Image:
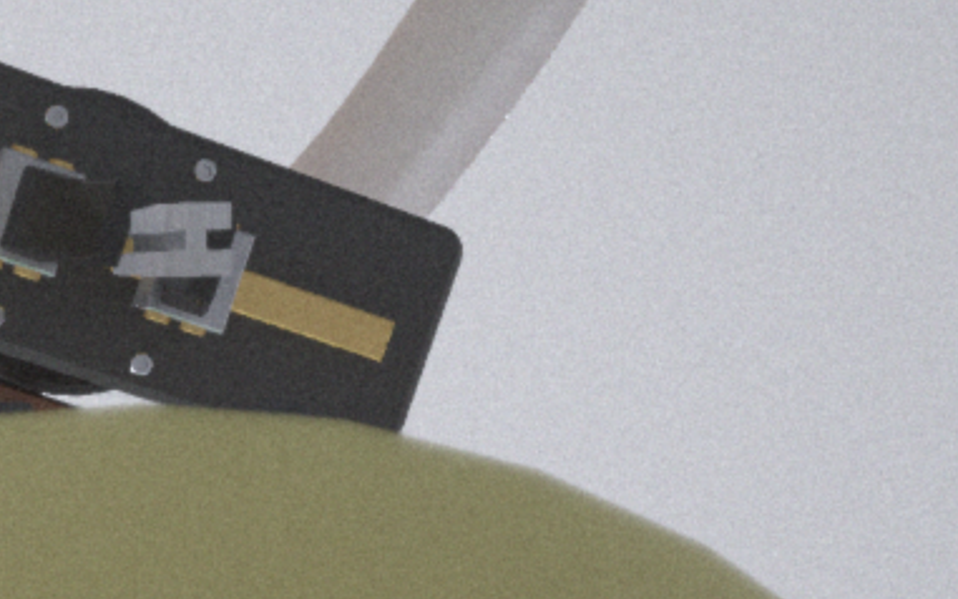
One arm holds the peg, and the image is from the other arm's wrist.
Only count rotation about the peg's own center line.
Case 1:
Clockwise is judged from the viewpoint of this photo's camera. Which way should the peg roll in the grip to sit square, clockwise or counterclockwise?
clockwise
